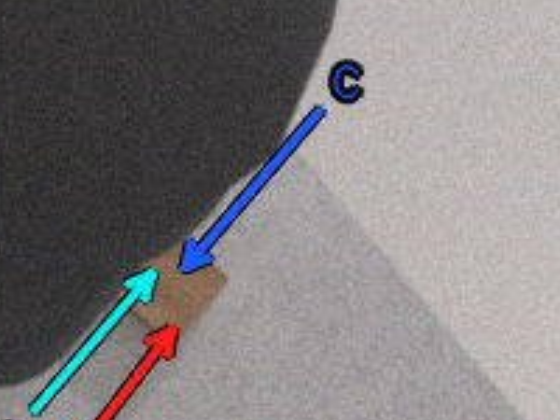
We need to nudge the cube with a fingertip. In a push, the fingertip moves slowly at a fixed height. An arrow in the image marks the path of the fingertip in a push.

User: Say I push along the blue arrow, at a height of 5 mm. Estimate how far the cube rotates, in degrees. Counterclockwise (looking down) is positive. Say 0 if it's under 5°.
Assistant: 0
